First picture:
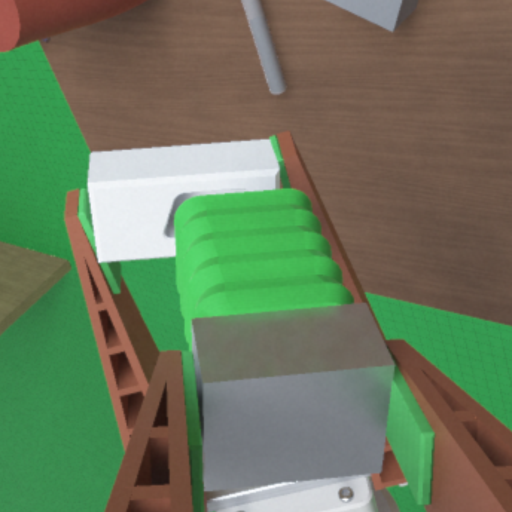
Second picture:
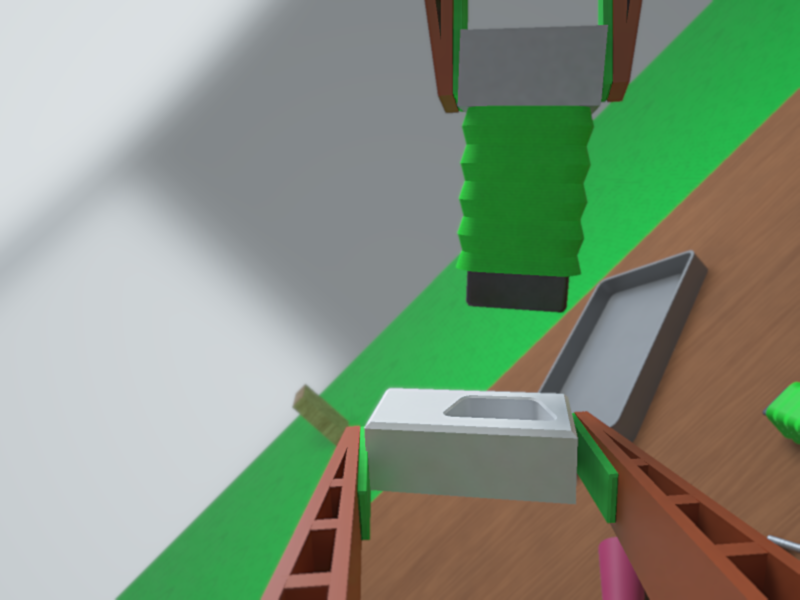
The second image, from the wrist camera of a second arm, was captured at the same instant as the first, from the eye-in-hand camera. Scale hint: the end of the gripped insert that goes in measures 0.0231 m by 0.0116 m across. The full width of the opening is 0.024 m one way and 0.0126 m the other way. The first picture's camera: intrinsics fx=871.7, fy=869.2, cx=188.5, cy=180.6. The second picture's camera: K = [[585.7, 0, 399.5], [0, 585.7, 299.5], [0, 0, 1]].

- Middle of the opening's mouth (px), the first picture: (213, 214)
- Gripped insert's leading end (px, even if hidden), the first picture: (235, 222)
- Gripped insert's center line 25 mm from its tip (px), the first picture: (257, 294)
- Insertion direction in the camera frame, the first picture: [-0.05, -0.51, 0.86]
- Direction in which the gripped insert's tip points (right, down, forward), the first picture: [-0.11, -0.50, 0.86]
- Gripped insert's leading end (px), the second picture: (515, 304)
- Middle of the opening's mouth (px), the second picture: (499, 406)
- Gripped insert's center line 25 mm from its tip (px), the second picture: (522, 198)
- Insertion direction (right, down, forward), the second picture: [0.04, 0.98, 0.21]
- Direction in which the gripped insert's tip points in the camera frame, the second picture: [-0.02, 0.98, 0.22]
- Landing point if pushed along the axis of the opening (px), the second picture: (515, 389)
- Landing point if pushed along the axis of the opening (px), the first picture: (226, 171)

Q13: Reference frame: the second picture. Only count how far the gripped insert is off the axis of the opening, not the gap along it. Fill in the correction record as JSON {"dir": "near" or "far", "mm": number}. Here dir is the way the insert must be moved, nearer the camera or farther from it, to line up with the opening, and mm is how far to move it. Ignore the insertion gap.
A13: {"dir": "near", "mm": 11}

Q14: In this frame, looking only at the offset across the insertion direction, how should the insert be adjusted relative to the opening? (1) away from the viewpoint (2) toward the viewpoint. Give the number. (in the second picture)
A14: 2

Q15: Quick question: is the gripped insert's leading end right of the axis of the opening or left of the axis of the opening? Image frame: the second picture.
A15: Right

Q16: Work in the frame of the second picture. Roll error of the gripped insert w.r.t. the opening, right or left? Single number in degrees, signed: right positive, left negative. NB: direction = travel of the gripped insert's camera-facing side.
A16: -2

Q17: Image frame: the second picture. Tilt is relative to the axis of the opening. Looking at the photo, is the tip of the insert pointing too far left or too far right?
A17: It's pointing too far left.

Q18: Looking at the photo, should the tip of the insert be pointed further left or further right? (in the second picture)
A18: It should be pointed further right.
